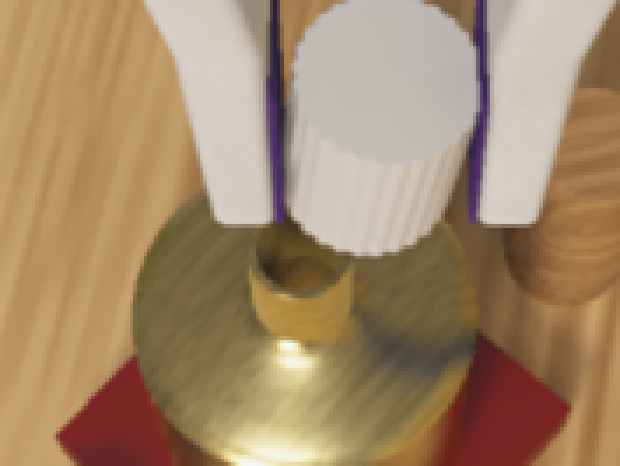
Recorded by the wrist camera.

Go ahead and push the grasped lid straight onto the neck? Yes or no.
No. Swing the grasped lid's upper end 6 degrees left, pivoting on its leading end. Shift the grasped lid 8.6 mm left and 2.9 mm away from the camera. Then push it straight on.
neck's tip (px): [299, 250]
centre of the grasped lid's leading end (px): [365, 175]
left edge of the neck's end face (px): [246, 252]
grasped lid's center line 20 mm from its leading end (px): [384, 95]
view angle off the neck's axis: 23 degrees
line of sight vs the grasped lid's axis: 26 degrees
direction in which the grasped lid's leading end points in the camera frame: [-0.09, 0.36, 0.93]
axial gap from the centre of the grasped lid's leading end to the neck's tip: 28.9 mm
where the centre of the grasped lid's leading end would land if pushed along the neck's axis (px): [364, 267]
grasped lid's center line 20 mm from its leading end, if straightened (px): [365, 96]
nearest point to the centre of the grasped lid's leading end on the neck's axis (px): [291, 156]
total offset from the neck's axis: 9.1 mm
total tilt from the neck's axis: 6 degrees
